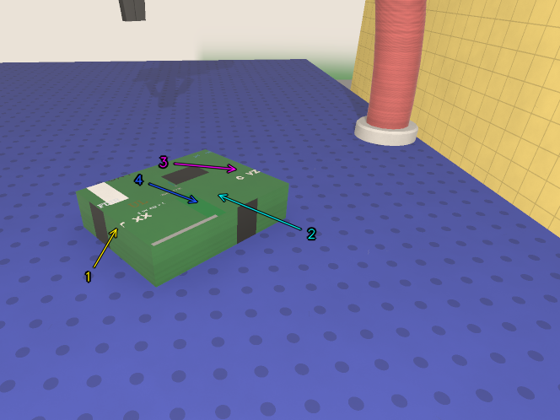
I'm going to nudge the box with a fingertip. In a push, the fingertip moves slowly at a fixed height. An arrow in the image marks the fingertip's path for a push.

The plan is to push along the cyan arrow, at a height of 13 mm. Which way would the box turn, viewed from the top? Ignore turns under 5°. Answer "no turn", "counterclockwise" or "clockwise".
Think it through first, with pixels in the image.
The push goes from [300, 229] to [219, 195].
In the image, it goes mostly left.
The center of mass is at [185, 205]. Projected to the push's height, it's at [185, 211].
The push's line passes above the center of mass.
Pushing left, above the center of mass, turns it counterclockwise.
Answer: counterclockwise
